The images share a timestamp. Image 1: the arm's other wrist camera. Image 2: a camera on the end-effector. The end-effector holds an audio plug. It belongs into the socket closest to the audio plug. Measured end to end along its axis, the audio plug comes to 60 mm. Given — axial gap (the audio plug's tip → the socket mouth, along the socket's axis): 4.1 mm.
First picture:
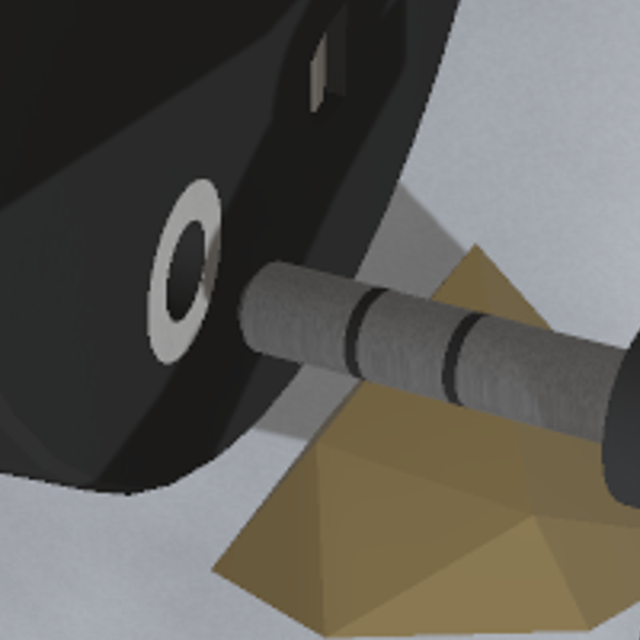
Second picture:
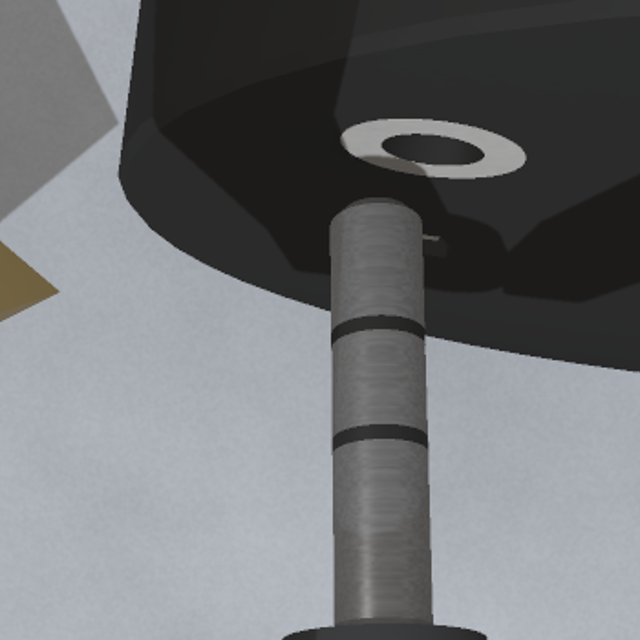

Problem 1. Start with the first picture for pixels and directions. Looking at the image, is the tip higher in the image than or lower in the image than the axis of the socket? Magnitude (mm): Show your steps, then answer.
Tip at (258, 303), socket at (185, 271)
Gap along the axis ≈ 4.1 mm
Pushed straight in, it lands at (199, 291)
Its miss has a component of 17.2 px toward the bottom of the picture
Scale that way ≈ 14.77 px/mm
Offset = 17.2 / 14.77 = 1.2 mm
So: 1.2 mm lower

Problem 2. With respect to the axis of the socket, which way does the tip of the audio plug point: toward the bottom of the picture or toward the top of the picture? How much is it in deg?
3° up

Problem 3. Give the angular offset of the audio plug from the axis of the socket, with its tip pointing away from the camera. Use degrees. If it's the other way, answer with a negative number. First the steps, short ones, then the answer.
If it were straight, the audio plug would be seen about 73° from end-on
It's seen about 57° from end-on
Its tail end leans 73 - 57 = 16° nearer to the camera, so its tip points further from the camera
So: 16

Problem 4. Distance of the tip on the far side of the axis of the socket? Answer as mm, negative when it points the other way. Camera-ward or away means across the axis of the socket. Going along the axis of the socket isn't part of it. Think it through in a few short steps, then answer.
The first picture: tip at (258, 303), socket at (185, 271)
The second picture: tip at (375, 213), socket at (432, 150)
Let g be the gap along the axis, d the offset away from the first picture's camera, and s the offset downward in the first picture
s ≈ 1.2 mm
In the first picture it looks 5.1 mm out along the axis: 0.95 g + 0.32 d = 5.1
In the second picture it looks -3.3 mm across the axis (right is positive): -0.64 d - 0.76 s = -3.3
Solving: g = 4.1 mm, d = 3.7 mm
So: 3.7

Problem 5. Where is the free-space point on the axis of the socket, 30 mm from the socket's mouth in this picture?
(624, 360)

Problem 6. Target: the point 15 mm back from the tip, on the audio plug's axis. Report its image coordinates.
(448, 353)

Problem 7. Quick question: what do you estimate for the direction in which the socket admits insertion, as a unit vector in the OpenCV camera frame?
[-0.98, -0.20, 0.01]

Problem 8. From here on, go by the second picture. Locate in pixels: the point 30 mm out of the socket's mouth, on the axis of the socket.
(371, 589)

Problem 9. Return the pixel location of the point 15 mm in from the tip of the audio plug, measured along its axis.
(379, 417)

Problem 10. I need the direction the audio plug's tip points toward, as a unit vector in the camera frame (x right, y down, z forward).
[0.00, -0.97, 0.23]

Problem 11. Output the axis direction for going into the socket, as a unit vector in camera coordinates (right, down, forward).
[0.13, -0.99, -0.03]

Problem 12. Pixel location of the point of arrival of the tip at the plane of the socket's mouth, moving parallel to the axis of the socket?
(383, 153)

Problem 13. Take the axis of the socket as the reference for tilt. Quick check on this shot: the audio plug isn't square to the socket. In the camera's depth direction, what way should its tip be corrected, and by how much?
Toward the camera, 15°

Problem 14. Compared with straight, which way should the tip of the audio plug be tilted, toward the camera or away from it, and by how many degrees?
Toward the camera, 15°
